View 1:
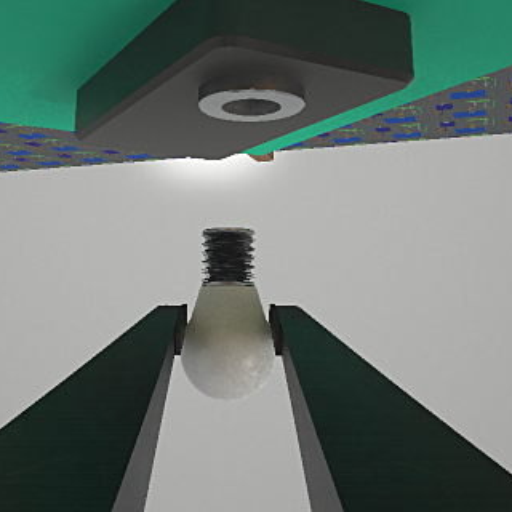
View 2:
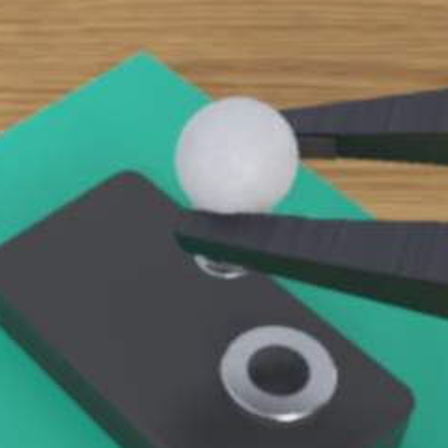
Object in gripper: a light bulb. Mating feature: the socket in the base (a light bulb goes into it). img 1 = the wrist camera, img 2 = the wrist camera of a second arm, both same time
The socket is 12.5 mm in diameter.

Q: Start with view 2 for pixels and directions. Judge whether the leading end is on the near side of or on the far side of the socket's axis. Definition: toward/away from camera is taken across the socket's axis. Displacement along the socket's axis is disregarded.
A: Far side
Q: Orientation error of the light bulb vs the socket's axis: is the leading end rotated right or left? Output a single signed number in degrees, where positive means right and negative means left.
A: 0
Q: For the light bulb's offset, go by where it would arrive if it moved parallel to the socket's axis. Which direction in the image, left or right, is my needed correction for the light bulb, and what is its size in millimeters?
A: Right, 12.9 mm
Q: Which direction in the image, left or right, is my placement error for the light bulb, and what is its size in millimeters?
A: Left, 12.9 mm
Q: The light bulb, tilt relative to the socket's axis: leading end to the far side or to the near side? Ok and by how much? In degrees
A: 0°
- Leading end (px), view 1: [228, 230]
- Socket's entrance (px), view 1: [251, 107]
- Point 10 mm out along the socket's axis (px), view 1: [251, 154]
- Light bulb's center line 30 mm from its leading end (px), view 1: [228, 375]
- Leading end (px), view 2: [225, 255]
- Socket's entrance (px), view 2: [278, 370]
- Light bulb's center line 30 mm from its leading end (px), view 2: [238, 137]
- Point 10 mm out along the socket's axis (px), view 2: [284, 339]
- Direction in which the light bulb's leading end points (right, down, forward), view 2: [0.06, 0.64, 0.77]
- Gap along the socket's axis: 23.9 mm
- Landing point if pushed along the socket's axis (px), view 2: [216, 332]
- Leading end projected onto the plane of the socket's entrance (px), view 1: [228, 125]
